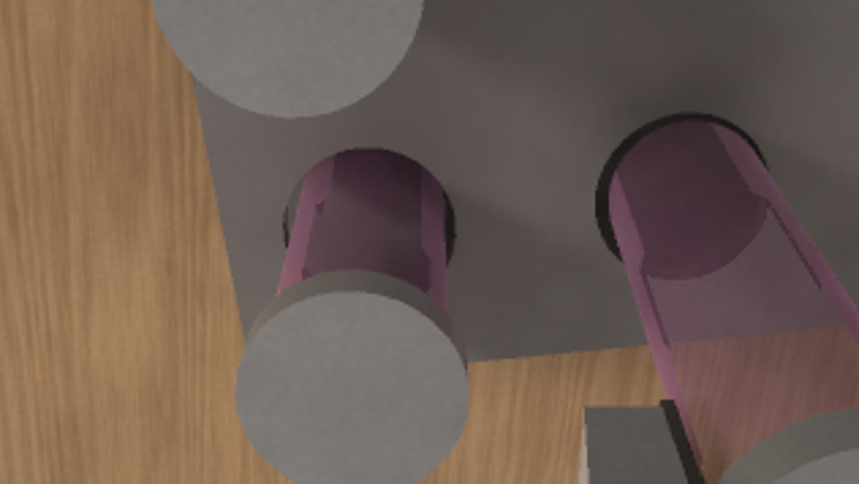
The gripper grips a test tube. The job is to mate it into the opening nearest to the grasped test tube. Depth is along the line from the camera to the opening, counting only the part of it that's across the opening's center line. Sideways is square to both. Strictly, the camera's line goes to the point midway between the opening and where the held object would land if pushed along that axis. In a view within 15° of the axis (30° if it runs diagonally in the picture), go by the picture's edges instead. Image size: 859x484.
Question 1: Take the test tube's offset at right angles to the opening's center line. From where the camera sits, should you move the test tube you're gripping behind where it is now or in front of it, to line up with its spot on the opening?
Behind
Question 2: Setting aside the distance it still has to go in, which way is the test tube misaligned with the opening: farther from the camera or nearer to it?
Nearer
